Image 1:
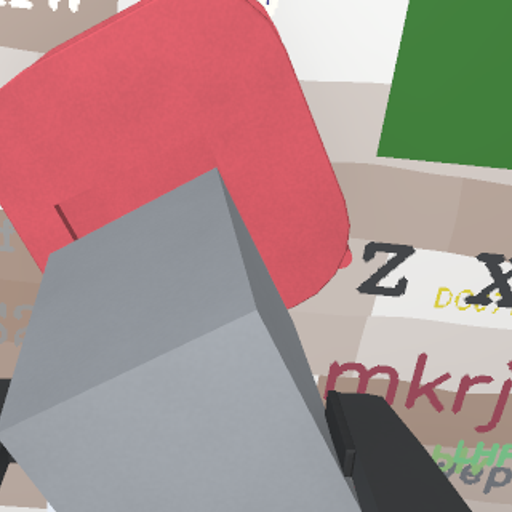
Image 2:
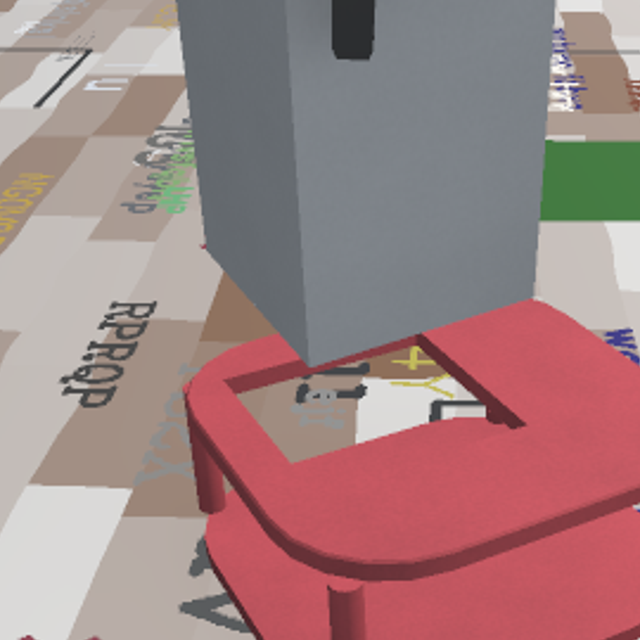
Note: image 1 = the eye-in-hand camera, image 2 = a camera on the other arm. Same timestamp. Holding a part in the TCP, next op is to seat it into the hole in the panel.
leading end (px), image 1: (175, 289)
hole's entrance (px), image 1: (164, 244)
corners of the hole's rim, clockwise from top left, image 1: (53, 205), (203, 133), (272, 280), (131, 339)
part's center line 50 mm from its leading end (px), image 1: (185, 428)
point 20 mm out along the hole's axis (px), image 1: (158, 279)
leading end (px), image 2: (365, 273)
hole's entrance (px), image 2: (370, 401)
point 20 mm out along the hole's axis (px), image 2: (366, 291)
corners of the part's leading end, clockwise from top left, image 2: (206, 250), (410, 197), (534, 297), (309, 368)
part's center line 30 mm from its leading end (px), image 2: (360, 77)
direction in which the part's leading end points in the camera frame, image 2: [-0.01, 0.78, 0.63]
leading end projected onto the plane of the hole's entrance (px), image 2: (370, 413)
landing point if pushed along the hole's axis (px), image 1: (181, 244)
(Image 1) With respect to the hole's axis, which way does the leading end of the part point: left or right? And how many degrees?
left, 5 degrees
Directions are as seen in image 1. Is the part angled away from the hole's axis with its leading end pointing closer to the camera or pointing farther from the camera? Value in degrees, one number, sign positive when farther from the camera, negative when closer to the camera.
1
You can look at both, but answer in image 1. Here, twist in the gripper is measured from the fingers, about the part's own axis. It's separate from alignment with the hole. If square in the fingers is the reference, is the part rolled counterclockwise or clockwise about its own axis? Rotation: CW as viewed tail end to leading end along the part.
counterclockwise
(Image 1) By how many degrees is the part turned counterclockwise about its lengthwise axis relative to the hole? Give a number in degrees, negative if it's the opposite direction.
1
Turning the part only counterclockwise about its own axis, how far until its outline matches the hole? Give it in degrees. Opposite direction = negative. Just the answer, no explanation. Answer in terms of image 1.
-1
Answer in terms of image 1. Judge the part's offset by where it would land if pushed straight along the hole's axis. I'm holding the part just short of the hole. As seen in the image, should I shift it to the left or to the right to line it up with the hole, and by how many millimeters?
To the left, 4 mm
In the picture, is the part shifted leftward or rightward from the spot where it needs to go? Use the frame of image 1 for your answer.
It's shifted rightward.
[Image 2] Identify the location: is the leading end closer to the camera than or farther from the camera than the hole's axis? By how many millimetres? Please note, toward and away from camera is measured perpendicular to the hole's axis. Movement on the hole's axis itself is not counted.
closer, 4 mm
